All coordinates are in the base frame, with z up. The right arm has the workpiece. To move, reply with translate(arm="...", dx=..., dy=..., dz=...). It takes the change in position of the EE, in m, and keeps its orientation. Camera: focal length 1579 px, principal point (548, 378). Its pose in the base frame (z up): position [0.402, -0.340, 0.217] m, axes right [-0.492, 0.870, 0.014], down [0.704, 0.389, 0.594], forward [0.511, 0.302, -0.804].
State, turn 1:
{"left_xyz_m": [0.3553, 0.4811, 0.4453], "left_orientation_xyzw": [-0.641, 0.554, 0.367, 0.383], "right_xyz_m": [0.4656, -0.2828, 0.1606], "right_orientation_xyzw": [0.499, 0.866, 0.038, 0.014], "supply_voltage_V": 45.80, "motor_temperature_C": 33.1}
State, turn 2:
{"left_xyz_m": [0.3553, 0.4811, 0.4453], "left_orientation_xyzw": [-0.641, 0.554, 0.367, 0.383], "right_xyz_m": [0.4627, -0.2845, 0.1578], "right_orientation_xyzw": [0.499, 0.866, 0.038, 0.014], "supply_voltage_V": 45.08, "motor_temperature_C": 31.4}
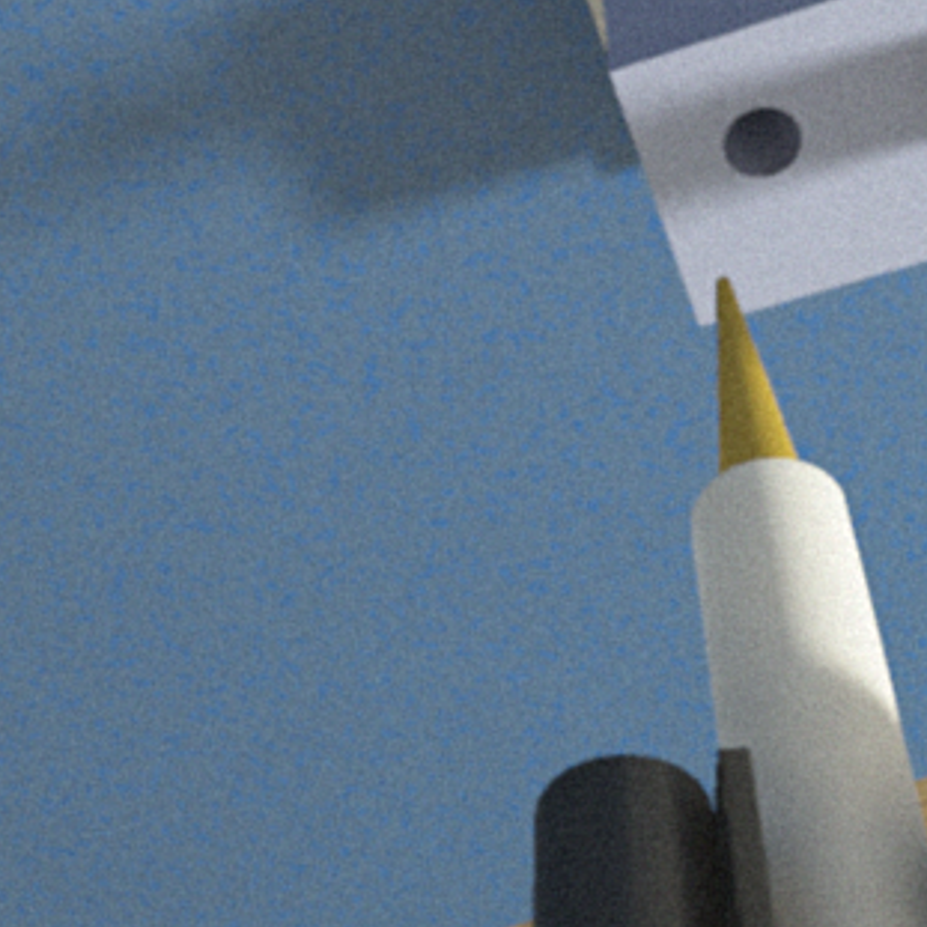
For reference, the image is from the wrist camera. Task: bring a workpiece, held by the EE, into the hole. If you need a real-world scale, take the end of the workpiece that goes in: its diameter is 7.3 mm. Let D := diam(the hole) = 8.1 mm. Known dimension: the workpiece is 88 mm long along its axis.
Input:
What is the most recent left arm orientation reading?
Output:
[-0.641, 0.554, 0.367, 0.383]

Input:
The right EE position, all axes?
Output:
[0.4627, -0.2845, 0.1578]

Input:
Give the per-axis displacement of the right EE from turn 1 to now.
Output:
[-0.0029, -0.0017, -0.0028]

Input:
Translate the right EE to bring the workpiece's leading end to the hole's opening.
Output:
translate(arm="right", dx=-0.0074, dy=0.0022, dz=-0.0179)
